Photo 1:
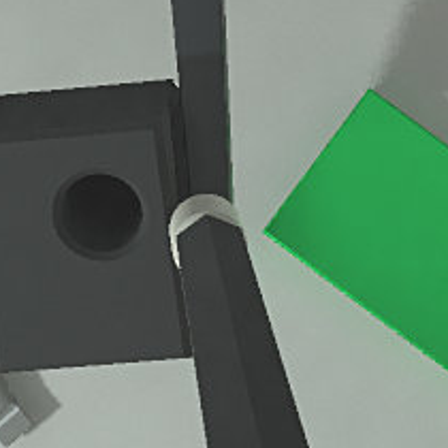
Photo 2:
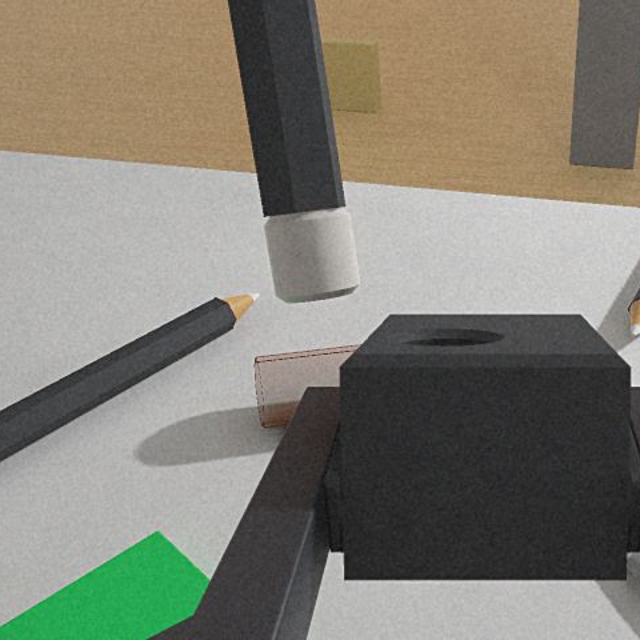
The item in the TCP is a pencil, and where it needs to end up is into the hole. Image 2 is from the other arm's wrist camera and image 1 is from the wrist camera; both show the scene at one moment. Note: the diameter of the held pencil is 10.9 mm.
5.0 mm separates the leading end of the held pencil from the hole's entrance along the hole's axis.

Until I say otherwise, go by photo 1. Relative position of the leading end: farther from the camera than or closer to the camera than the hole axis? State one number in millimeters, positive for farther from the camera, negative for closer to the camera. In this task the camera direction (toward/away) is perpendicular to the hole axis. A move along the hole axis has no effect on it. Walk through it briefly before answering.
Photo 1: leading end at (205, 227), hole at (100, 215)
Photo 2: leading end at (319, 296), hole at (445, 336)
Let g be the gap along the axis, d the offset away from photo 1's camera, and s the offset to the right in photo 1
s ≈ 15.9 mm
In photo 1 it looks -4.2 mm out along the axis: 0.35 g + 0.93 d - 0.1 s = -4.2
In photo 2 it looks 5.3 mm out along the axis: 0.99 g + 0.13 d + 0.06 s = 5.3
Solving: g = 5.0 mm, d = -4.7 mm
Final answer: -4.7

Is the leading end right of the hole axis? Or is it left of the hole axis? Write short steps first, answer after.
Leading end at (205, 227), hole at (100, 215)
Gap along the axis ≈ 5.0 mm
Pushed straight in, it lands at (207, 216)
Its miss has a component of 102.9 px right
Scale that way ≈ 6.47 px/mm
Offset = 102.9 / 6.47 = 15.9 mm
Final answer: right

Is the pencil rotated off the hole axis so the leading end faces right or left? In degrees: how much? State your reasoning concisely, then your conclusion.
Leading end at (205, 227)
50 mm back along its center line: (233, 353)
If it were straight, that would be at (182, 370)
The difference has a component of 44.3 px right
At about 8.51 px/mm, that's 44.3 / 8.51 = 5.2 mm
Its tail end leans asin(5.2 / 50) = 6° that way, so its leading end points left
Final answer: left, 6°

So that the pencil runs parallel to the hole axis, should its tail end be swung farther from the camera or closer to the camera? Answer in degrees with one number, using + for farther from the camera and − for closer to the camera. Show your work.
Leading end at (205, 227)
50 mm back along its center line: (233, 353)
If it were straight, that would be at (182, 370)
The difference has a component of 28.6 px closer to the camera
At about 7.7 px/mm, that's 28.6 / 7.7 = 3.7 mm
Its tail end leans asin(3.7 / 50) = 4° that way, so its leading end points farther from the camera
Final answer: 4
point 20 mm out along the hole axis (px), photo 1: (83, 262)
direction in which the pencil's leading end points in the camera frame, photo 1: [-0.11, -0.39, 0.91]
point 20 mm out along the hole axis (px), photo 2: (444, 179)
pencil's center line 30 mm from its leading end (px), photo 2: (281, 59)
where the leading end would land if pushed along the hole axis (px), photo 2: (320, 335)
